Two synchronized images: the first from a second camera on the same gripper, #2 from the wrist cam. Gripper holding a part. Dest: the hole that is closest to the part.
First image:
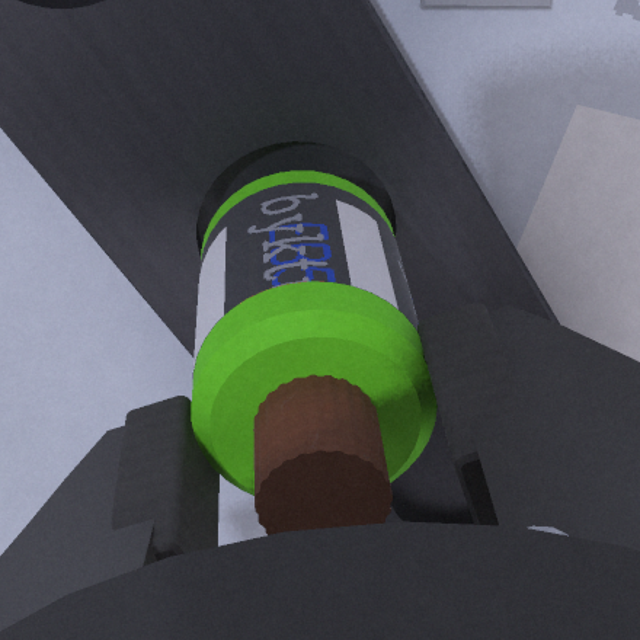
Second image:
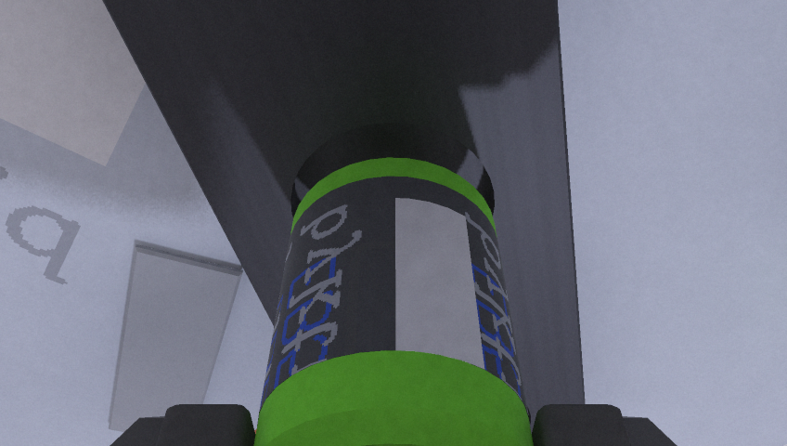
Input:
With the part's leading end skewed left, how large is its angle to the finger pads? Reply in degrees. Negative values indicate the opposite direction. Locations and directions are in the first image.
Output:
0

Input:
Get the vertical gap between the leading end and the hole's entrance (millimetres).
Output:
4.8

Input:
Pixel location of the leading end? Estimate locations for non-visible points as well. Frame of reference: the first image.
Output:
(298, 253)

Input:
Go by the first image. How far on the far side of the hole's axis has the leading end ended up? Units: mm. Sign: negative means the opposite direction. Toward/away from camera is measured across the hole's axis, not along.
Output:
0.4

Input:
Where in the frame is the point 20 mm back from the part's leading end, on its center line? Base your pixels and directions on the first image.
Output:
(306, 333)

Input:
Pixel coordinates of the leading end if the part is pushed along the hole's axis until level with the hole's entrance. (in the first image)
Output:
(296, 236)

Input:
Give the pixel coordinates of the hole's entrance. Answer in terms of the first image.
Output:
(296, 234)

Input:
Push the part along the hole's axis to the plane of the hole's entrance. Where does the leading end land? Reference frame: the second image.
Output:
(393, 207)

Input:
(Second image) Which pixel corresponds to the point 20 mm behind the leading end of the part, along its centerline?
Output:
(393, 351)

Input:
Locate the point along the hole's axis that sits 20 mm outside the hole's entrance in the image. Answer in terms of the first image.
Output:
(304, 310)

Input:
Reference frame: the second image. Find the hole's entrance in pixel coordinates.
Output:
(392, 209)

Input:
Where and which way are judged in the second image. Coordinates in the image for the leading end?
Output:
(393, 230)

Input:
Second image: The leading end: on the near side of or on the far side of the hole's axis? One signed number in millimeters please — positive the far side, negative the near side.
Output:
-0.3
